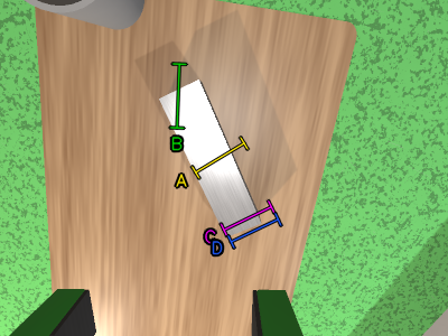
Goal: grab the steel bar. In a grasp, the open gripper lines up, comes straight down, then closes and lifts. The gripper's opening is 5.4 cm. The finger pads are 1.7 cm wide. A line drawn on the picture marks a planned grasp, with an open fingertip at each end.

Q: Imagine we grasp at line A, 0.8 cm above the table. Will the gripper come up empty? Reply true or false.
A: false
